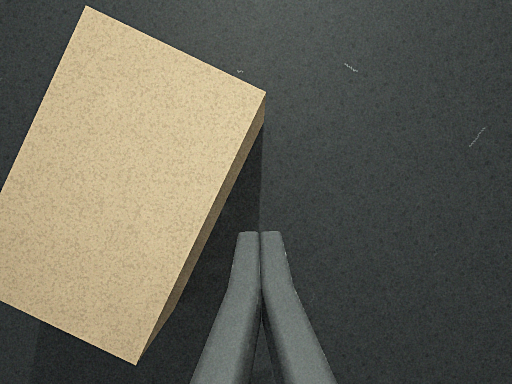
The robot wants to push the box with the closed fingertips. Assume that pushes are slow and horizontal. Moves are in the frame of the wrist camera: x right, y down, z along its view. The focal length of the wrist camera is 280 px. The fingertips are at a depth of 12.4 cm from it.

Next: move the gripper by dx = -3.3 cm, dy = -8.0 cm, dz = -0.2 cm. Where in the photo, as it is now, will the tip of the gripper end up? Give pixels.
[184, 66]

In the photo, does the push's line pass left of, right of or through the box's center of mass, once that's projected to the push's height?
Right of it

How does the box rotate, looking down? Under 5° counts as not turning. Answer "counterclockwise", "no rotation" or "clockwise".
counterclockwise
